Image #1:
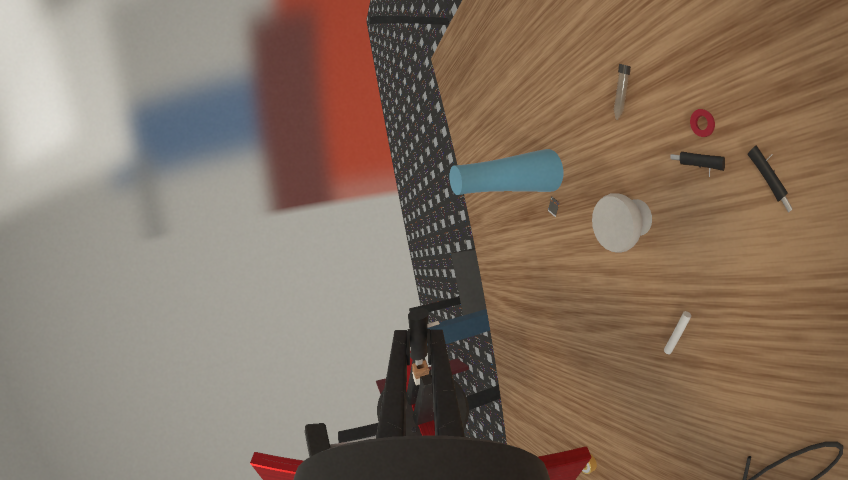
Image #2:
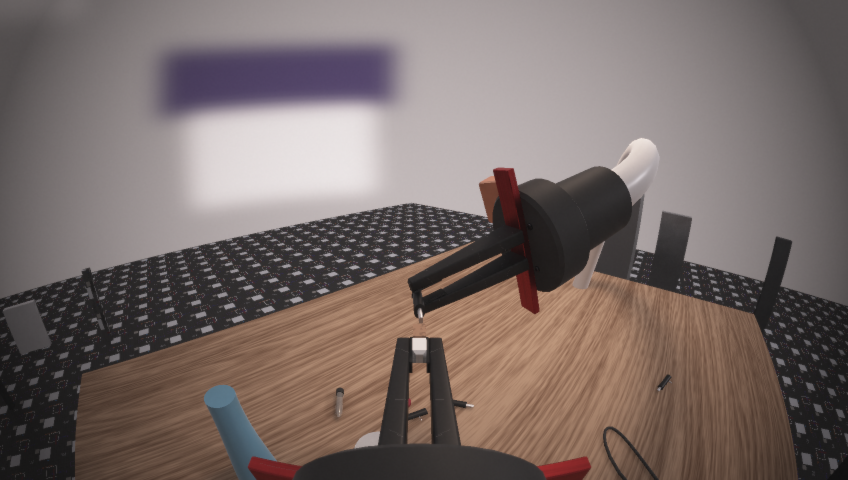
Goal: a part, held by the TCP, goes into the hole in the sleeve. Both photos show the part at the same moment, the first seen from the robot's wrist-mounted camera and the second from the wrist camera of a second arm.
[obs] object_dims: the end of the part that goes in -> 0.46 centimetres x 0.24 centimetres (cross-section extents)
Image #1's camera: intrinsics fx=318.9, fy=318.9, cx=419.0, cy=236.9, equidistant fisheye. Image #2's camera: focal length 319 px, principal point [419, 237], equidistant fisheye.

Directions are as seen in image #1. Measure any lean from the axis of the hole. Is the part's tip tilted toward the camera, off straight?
Yes.
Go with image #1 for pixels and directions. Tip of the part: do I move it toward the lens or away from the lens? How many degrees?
Away from the lens, 5°
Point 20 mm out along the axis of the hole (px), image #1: [420, 352]
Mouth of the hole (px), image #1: [420, 366]
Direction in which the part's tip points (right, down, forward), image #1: [0.01, 0.79, 0.62]
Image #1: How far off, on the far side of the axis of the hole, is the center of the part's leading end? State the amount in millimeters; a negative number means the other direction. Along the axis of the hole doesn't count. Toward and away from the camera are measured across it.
-1.3
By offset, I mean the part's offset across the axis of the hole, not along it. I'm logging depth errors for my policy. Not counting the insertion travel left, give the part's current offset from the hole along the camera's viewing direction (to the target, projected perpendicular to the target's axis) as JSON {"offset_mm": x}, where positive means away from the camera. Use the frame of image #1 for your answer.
{"offset_mm": -1.3}
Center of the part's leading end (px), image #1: [419, 363]
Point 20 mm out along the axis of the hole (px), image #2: [419, 310]
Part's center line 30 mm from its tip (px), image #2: [417, 295]
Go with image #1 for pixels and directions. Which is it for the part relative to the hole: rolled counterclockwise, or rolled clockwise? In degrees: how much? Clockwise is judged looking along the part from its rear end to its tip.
Unclear from this view: somewhere between 8° clockwise and 24° counterclockwise. I'd look again from closer, or from another side.
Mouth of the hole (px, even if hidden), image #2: [419, 330]
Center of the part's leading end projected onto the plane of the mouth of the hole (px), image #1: [419, 368]
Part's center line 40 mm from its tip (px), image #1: [418, 325]
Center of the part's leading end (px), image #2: [421, 320]
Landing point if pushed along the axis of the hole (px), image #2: [421, 328]
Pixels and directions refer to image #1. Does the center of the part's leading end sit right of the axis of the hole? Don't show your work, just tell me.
No
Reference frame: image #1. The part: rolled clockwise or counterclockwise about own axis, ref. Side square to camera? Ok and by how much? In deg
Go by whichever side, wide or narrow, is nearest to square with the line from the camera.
Unclear from this view: probably between 8° counterclockwise and 44° counterclockwise. A closer look or another angle would help.
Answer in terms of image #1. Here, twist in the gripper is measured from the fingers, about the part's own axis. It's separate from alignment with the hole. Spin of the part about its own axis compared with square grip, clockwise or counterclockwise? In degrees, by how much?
Can't tell exactly from this view: probably between 15° counterclockwise and 48° counterclockwise. I'd look again from closer, or from another side.
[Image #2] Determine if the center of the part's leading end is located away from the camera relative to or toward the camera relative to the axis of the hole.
Toward
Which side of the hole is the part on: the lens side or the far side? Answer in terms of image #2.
the lens side
